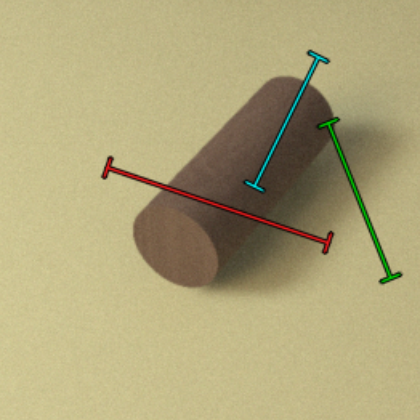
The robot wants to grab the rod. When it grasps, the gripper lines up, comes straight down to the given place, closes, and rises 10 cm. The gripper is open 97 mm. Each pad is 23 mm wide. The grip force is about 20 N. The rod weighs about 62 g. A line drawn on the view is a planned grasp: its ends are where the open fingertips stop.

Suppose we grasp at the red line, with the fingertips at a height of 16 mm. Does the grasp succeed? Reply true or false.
true
